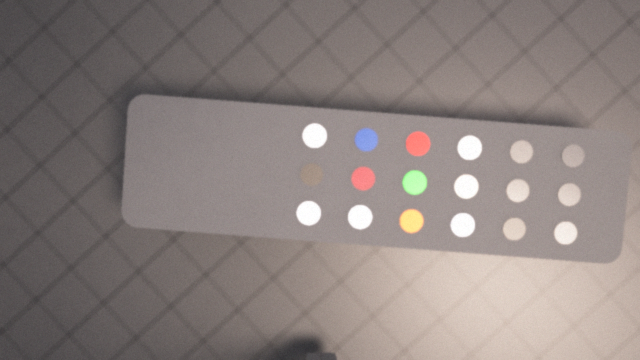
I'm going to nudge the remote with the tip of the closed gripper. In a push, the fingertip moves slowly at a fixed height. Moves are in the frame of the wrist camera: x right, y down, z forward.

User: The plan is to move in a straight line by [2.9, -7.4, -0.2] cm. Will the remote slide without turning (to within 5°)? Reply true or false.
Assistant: false
